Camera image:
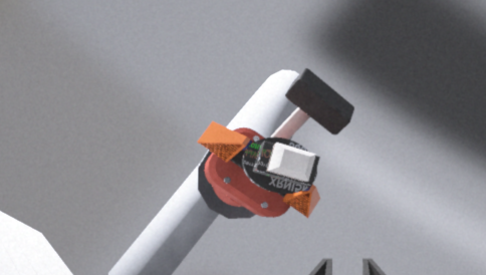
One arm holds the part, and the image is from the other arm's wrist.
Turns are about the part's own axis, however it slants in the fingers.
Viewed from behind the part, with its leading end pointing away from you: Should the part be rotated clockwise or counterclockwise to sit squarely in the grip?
counterclockwise
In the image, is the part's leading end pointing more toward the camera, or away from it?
toward
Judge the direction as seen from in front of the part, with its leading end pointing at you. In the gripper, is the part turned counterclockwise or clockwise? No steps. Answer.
counterclockwise
